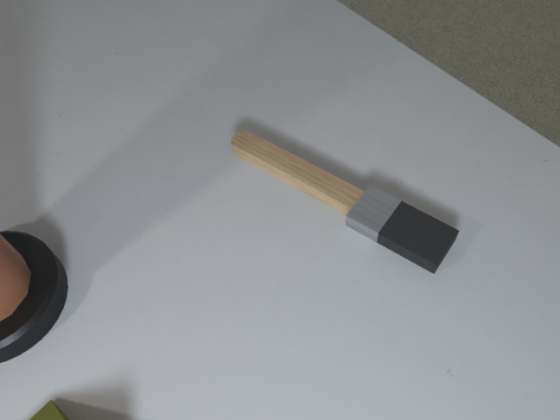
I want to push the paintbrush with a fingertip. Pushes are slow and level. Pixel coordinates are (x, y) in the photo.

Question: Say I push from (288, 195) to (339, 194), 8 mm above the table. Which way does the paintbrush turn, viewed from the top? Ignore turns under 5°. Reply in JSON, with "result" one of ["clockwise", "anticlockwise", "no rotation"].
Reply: {"result": "clockwise"}
